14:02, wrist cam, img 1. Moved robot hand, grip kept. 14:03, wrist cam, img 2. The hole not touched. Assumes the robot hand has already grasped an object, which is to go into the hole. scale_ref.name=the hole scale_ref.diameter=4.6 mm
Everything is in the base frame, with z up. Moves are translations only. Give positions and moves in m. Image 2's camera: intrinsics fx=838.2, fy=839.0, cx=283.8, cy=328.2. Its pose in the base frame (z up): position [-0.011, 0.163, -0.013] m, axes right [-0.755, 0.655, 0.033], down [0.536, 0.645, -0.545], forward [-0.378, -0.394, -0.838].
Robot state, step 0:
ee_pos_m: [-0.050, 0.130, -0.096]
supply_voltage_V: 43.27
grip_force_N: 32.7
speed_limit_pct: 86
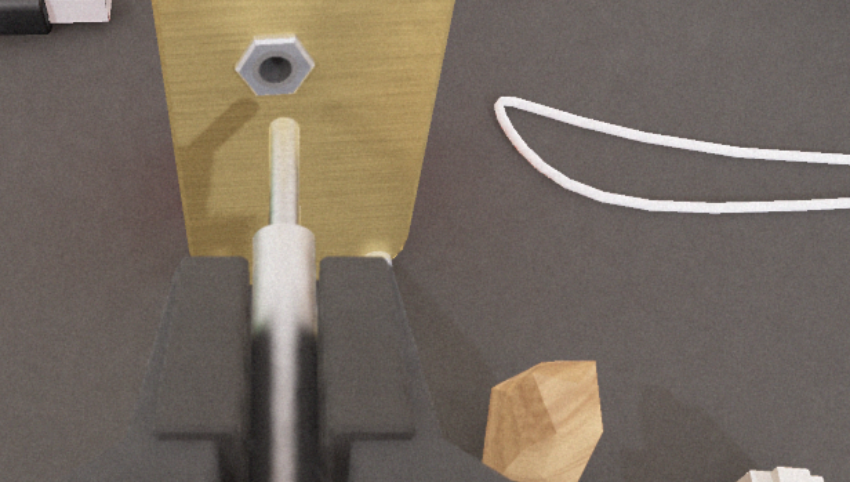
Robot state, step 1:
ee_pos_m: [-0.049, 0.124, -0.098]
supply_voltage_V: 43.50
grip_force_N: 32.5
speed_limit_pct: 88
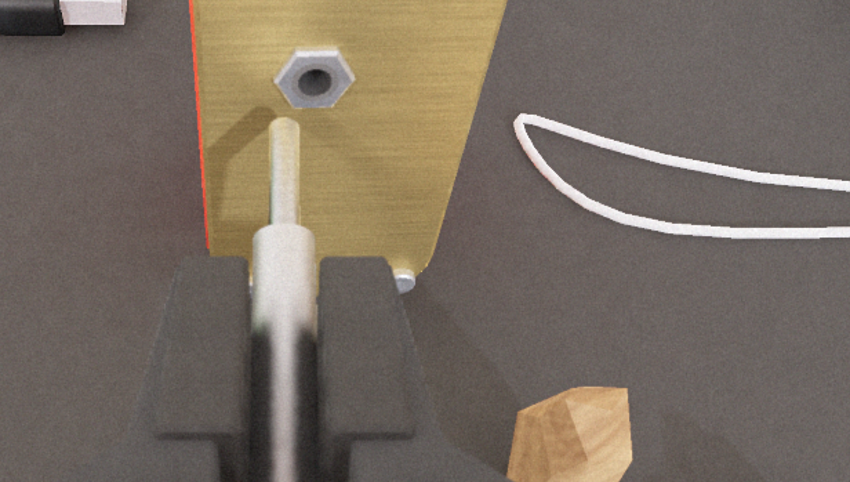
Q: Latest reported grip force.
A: 32.5 N
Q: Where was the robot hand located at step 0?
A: [-0.050, 0.130, -0.096]
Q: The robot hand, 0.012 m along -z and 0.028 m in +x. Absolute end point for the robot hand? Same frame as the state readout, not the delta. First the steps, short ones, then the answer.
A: Now at [-0.049, 0.124, -0.098]
Move by [0.028, 0.000, -0.012]
x: -0.049 + 0.028 = -0.021
y: 0.124 + 0.000 = 0.124
z: -0.098 - 0.012 = -0.110
Answer: [-0.021, 0.124, -0.110]
